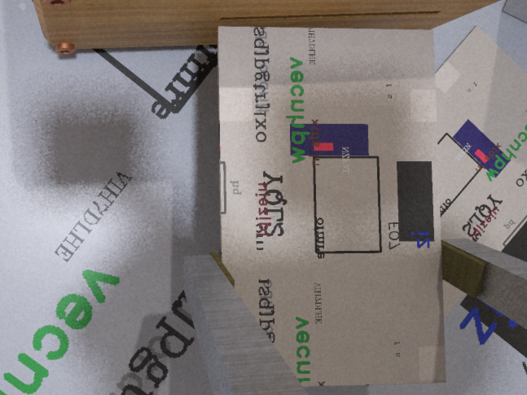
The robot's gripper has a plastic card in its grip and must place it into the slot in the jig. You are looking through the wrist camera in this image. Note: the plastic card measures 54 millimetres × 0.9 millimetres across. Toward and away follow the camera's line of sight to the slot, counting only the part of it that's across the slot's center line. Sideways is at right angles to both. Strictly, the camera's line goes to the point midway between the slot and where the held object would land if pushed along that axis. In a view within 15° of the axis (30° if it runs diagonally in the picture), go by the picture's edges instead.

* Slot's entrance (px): x=331, y=15
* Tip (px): x=326, y=28
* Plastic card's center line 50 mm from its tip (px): x=331, y=233
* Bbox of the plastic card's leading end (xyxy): [222, 25, 428, 30]
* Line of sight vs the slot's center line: 74°
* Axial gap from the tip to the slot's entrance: 2.8 mm
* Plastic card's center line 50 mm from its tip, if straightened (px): x=334, y=231
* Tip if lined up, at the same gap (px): x=331, y=27
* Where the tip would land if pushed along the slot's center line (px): x=325, y=16
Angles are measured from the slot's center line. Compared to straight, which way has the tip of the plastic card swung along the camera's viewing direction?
Away from the camera
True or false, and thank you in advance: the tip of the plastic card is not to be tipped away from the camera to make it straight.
True
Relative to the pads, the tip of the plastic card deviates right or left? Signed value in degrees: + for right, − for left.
3
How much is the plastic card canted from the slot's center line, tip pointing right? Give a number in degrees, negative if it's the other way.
1
